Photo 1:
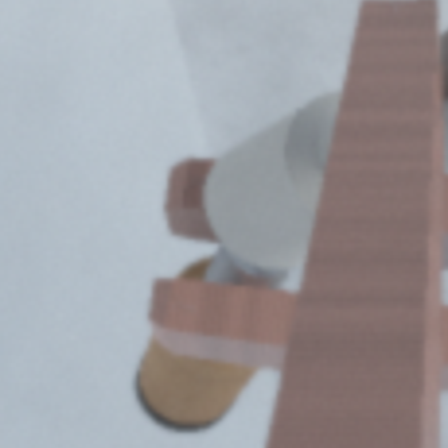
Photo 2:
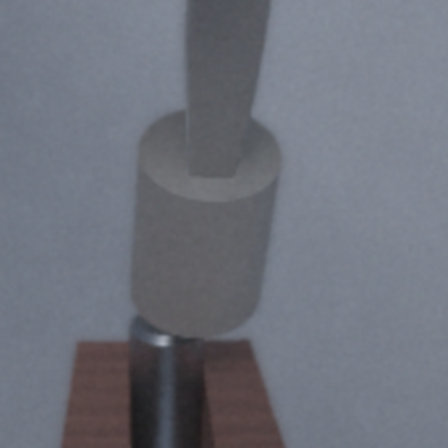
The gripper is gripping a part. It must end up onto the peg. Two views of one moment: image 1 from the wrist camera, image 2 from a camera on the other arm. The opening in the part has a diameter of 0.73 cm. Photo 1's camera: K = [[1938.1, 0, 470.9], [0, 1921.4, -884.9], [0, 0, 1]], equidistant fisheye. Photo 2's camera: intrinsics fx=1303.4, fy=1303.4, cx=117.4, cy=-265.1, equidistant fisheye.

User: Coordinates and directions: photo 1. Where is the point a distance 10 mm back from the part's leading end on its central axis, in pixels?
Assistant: [316, 180]
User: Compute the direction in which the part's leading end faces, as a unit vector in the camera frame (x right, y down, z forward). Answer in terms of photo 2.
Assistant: [-0.04, 0.92, 0.40]
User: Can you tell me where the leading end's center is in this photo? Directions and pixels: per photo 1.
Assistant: [268, 204]
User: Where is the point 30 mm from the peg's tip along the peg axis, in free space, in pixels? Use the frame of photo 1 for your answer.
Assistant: [309, 156]
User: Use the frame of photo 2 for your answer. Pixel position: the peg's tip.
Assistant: [167, 319]
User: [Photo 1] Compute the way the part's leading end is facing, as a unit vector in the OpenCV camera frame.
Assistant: [-0.47, 0.65, 0.59]
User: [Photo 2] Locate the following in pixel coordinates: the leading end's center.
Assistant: [195, 291]
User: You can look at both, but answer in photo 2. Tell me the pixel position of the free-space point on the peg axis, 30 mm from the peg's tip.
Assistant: [171, 17]
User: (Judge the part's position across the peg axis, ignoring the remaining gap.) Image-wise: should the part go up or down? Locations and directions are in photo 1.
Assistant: Down
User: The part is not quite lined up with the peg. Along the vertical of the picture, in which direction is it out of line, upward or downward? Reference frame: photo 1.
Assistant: Upward
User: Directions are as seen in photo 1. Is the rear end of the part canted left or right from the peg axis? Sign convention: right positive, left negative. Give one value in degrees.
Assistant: 16.8
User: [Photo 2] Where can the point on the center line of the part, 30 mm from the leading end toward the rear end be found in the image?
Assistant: [222, 32]
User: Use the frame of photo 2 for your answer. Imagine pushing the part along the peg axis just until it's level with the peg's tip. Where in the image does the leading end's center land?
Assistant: [194, 317]
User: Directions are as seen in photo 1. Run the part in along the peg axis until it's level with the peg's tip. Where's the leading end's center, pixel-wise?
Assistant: [264, 211]
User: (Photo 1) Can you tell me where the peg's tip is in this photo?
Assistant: [265, 238]
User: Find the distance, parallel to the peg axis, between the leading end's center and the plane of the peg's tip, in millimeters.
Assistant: 2.9 mm
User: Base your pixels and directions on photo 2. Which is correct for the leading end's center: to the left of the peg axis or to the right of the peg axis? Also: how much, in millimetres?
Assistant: Right, 2.5 mm
